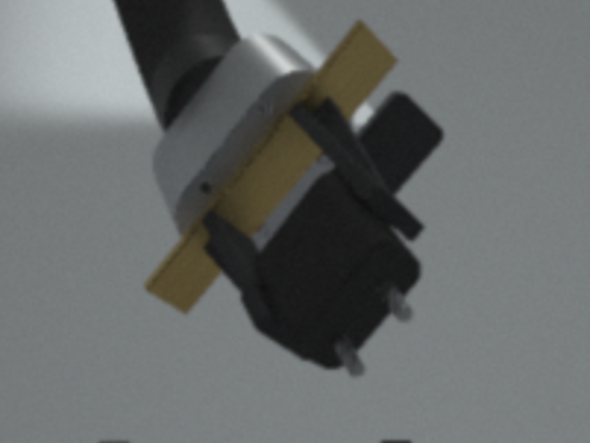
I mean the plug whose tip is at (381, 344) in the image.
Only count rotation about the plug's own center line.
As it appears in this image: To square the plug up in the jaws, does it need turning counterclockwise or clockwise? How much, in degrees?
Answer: 3.6° clockwise
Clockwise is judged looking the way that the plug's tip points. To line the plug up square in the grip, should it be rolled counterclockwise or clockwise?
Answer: counterclockwise
